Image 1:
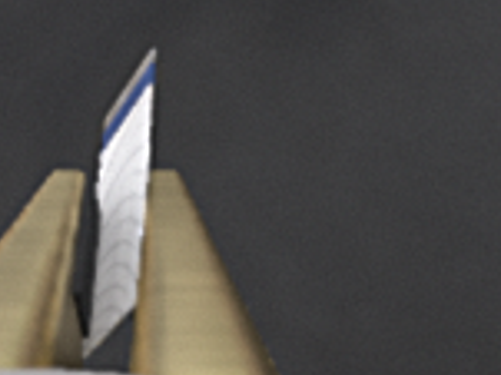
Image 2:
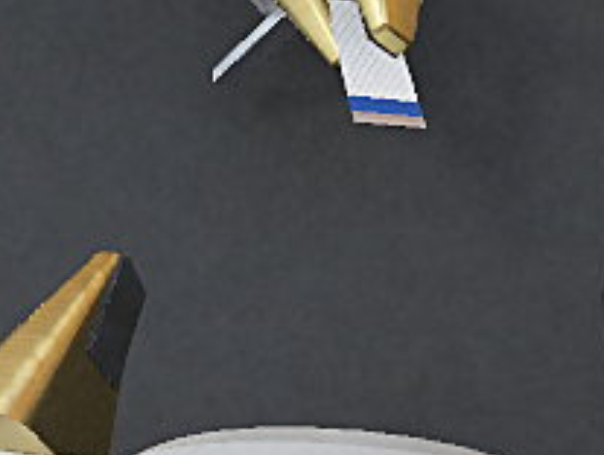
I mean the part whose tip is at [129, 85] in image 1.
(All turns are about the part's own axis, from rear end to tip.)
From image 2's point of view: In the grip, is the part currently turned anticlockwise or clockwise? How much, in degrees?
30 degrees anticlockwise

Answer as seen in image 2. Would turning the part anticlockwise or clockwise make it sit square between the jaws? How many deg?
30 degrees clockwise

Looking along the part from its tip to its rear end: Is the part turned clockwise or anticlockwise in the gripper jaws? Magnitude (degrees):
30 degrees anticlockwise
